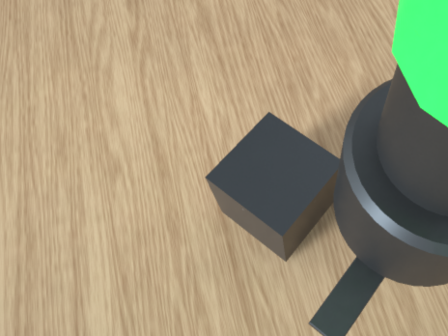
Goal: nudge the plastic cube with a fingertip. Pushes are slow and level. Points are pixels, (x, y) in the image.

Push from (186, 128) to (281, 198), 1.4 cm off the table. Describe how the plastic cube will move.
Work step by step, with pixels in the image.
In the image, it goes mostly right.
The center of mass is at (277, 188). Projected to the push's height, it's at (278, 196).
The push's line passes through the center of mass.
Pushing right, through the center of mass, slides it with almost no turn.
Answer: It slides along with almost no turn.
